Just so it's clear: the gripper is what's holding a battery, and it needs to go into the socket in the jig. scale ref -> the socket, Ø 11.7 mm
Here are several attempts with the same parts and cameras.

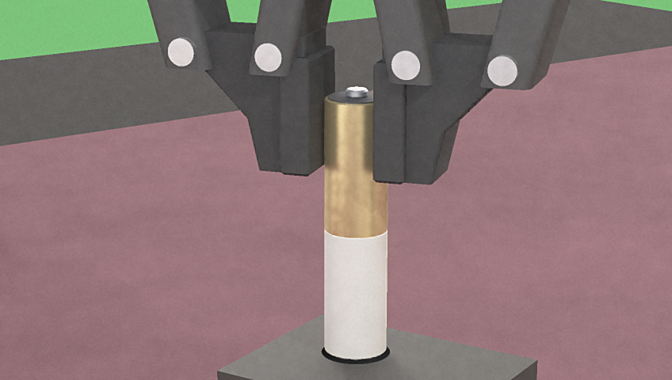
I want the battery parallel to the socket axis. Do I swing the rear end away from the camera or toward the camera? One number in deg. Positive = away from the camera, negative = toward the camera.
0

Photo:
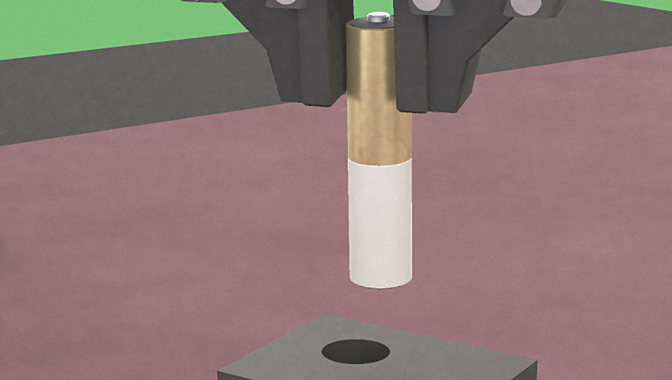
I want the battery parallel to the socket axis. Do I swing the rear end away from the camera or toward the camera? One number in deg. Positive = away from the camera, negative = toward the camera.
+2

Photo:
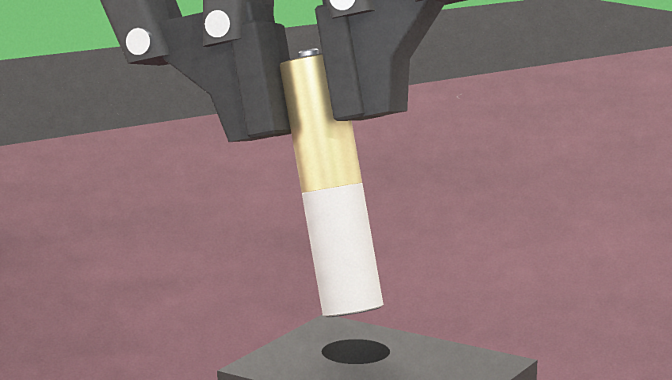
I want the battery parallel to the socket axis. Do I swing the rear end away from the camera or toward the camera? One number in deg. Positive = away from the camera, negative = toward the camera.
-16

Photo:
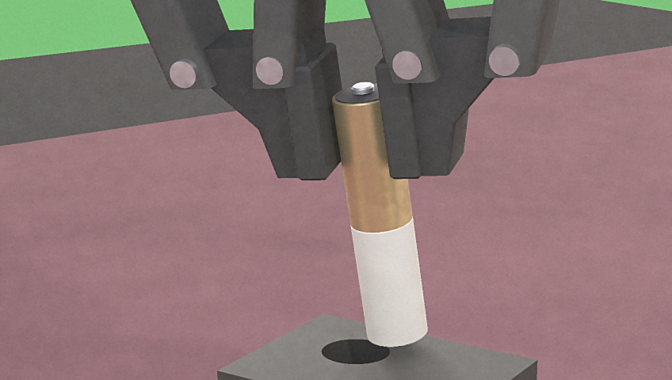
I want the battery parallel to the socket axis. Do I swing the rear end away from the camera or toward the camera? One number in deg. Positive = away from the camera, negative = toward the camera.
+6

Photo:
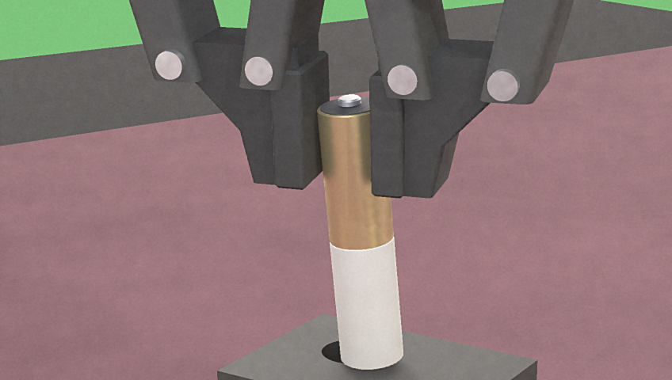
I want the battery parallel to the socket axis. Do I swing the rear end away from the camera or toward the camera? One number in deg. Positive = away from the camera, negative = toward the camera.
+4

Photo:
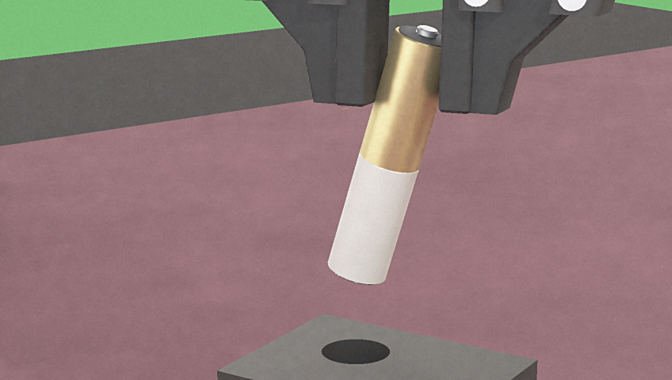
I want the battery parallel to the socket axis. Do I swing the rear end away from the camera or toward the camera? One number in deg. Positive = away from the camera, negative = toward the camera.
+5

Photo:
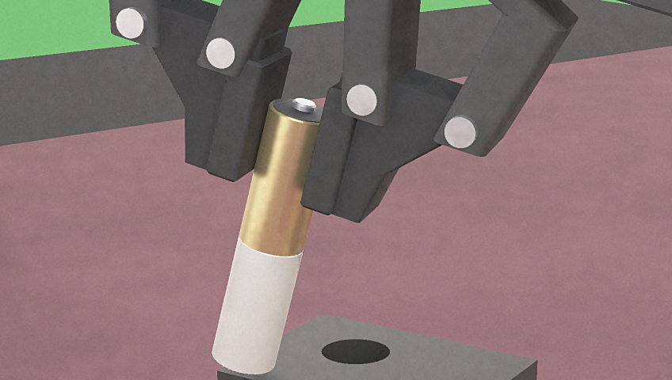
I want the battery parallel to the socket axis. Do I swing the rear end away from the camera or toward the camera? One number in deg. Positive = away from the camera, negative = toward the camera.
+6

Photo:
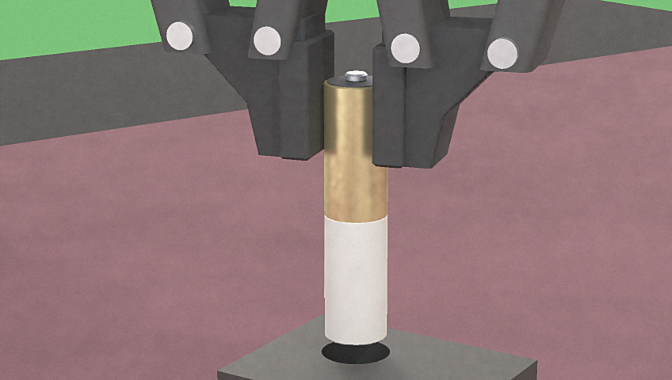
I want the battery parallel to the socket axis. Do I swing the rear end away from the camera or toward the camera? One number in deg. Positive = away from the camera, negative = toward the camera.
0
